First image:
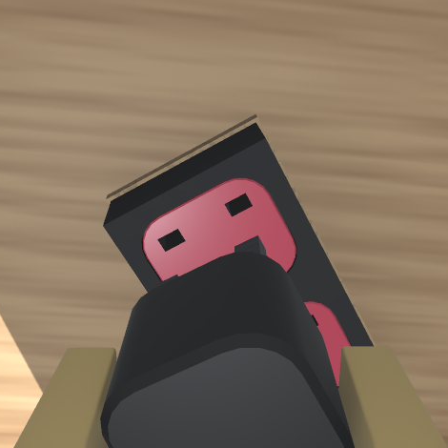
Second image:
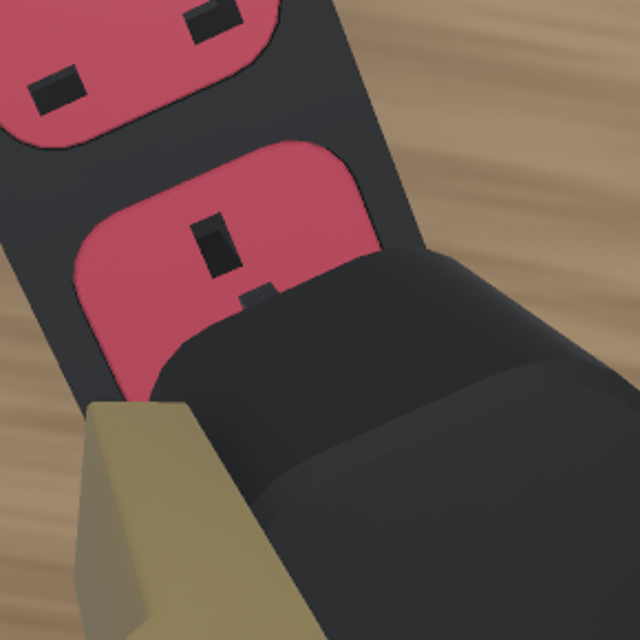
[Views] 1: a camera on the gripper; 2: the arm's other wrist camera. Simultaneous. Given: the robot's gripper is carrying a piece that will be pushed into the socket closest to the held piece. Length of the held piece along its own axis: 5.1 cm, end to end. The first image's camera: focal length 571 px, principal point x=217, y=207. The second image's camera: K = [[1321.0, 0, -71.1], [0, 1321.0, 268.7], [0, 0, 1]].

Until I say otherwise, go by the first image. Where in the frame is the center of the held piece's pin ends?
x=227, y=296
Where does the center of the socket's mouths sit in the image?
x=220, y=248
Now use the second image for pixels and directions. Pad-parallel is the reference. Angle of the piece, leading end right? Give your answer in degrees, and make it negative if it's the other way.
0
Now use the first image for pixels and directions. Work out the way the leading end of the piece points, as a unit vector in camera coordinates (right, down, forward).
[0.01, -0.35, 0.94]
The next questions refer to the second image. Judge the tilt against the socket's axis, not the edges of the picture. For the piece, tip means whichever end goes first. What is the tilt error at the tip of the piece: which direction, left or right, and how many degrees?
Left, 4°
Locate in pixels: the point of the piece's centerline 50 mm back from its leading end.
x=481, y=604
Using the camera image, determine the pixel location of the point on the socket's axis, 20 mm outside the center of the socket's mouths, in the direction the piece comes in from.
x=269, y=345
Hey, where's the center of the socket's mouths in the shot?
x=236, y=292
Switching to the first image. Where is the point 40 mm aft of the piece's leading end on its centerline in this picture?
x=228, y=406
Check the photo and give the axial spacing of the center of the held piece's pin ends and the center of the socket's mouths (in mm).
28 mm
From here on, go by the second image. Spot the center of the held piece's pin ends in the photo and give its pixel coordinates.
x=286, y=369
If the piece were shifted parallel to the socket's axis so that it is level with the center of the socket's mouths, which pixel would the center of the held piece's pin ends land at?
x=237, y=291
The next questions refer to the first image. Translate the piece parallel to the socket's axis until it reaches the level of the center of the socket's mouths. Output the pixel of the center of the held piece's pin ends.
x=220, y=249
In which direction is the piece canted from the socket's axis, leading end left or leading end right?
Right
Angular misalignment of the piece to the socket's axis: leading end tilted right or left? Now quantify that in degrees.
Right, 4°
